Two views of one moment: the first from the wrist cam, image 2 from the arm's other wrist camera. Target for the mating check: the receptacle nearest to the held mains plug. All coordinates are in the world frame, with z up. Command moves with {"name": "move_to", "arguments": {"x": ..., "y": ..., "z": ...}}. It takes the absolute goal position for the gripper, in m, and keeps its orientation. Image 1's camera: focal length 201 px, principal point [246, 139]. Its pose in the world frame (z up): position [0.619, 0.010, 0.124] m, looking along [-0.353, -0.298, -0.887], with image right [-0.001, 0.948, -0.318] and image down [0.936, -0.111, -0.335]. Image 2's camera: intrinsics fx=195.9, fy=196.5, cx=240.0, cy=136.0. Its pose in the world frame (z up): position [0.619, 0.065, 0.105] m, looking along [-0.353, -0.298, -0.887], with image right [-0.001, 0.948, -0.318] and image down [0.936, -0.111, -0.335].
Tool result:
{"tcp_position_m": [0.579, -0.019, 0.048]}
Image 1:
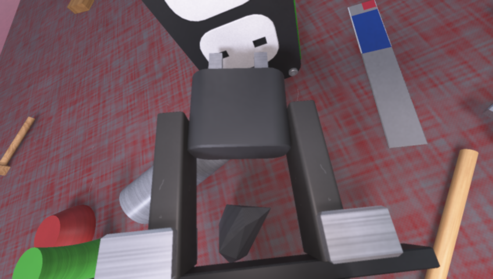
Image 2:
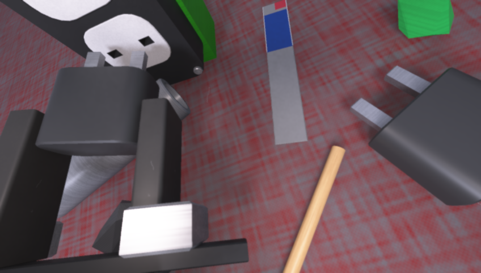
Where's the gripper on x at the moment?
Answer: 0.579
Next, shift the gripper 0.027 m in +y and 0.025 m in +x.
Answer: {"name": "move_to", "arguments": {"x": 0.604, "y": 0.008, "z": 0.048}}
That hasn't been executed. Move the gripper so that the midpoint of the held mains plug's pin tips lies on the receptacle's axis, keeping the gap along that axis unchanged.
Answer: {"name": "move_to", "arguments": {"x": 0.579, "y": -0.019, "z": 0.042}}
